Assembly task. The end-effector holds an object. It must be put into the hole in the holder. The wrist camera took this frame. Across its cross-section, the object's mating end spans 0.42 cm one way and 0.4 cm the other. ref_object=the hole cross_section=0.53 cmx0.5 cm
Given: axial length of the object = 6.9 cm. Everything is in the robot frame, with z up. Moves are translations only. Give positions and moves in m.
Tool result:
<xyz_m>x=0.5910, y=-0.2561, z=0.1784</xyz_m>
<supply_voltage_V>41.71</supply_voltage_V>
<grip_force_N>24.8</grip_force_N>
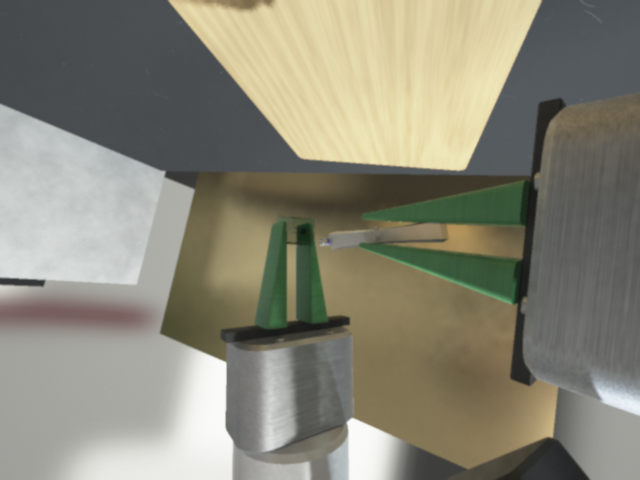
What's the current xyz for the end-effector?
x=0.5910, y=-0.2561, z=0.1784

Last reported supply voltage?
41.71 V

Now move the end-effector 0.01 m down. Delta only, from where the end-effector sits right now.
x=0.0000, y=0.0000, z=-0.0100
